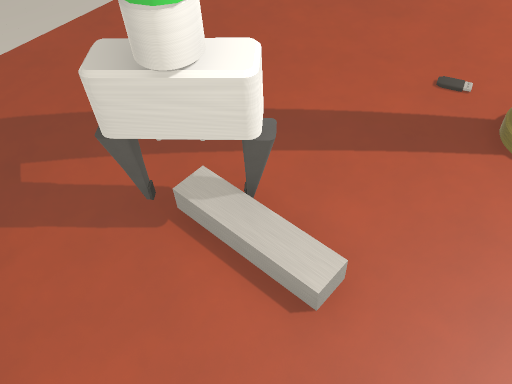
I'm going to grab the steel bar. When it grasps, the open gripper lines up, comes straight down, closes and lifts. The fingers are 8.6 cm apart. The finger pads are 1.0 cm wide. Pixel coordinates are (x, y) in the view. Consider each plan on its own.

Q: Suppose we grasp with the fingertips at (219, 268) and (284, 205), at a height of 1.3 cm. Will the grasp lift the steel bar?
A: Yes.

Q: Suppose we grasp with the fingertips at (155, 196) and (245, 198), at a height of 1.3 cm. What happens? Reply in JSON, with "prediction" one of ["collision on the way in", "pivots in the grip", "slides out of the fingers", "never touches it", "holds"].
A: {"prediction": "slides out of the fingers"}

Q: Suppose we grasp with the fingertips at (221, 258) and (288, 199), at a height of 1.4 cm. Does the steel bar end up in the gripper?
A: Yes

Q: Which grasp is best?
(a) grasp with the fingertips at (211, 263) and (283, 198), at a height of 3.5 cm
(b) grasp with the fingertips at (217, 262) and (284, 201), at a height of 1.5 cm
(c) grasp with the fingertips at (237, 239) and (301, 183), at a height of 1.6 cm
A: (b)

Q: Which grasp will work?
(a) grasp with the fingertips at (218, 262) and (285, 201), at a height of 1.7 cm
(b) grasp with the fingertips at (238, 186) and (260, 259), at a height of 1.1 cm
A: (a)

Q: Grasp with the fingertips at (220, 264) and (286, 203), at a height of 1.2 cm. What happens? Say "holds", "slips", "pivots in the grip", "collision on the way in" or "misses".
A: holds

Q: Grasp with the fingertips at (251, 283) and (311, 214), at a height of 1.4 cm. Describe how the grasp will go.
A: It swings in the fingers, since they grip too far from its center of mass.

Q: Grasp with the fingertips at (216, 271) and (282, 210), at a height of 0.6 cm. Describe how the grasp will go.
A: It's held firmly, and lifts cleanly.
